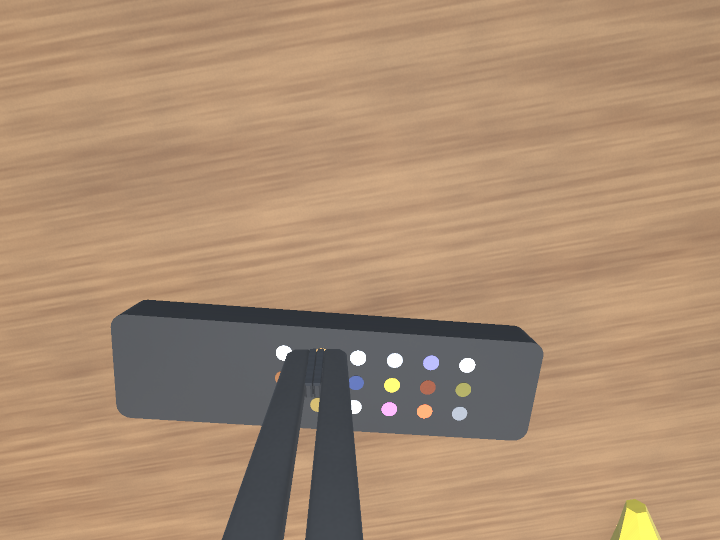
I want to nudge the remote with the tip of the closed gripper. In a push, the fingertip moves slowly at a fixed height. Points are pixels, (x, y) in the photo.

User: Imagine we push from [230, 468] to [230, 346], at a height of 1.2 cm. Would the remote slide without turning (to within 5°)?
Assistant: No.
